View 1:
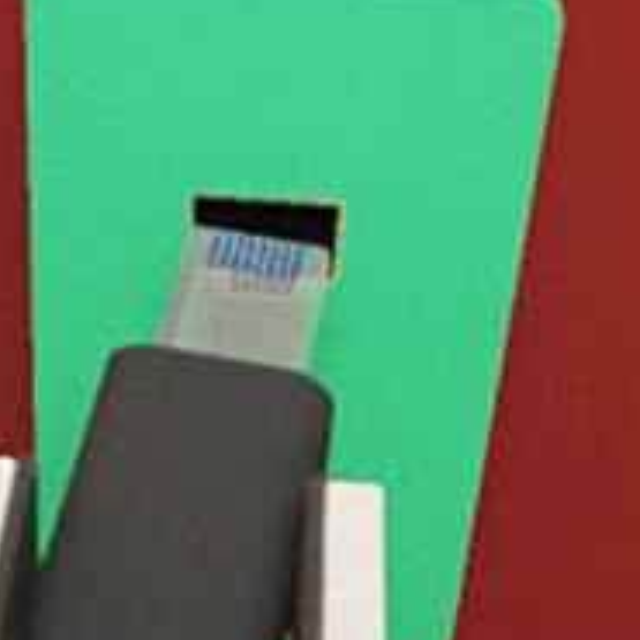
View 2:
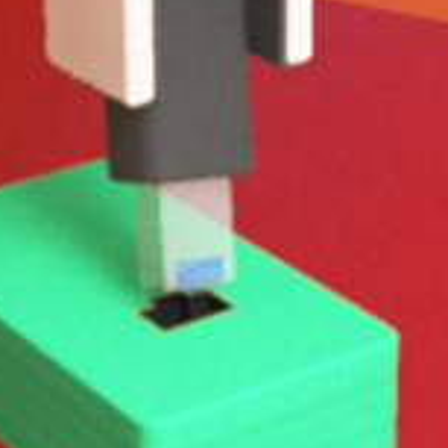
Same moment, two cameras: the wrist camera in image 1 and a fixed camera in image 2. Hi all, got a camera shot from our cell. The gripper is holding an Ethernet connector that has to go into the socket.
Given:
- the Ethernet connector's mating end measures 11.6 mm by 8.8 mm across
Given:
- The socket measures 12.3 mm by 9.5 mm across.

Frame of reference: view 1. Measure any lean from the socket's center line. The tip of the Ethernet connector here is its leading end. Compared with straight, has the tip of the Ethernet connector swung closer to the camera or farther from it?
closer
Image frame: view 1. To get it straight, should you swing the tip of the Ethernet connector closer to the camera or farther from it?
farther
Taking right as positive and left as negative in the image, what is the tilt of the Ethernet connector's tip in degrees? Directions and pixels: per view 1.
9°
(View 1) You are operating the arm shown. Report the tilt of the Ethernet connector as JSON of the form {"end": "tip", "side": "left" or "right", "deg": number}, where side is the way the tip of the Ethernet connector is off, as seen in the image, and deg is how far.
{"end": "tip", "side": "right", "deg": 9}
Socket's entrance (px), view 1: (264,237)
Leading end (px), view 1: (260,261)
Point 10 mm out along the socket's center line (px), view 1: (259,303)
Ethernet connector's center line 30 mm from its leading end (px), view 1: (178,563)
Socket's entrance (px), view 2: (186,310)
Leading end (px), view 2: (187,285)
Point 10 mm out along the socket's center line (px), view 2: (185,245)
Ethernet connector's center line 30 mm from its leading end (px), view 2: (174,70)
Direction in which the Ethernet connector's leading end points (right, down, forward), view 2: [0.06, 1.00, 0.04]
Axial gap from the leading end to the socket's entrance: 3.9 mm
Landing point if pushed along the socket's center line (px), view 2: (188,310)
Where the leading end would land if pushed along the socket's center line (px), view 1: (262,236)
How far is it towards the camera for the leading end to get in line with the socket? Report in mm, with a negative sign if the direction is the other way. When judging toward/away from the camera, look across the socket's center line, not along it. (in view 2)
0.0
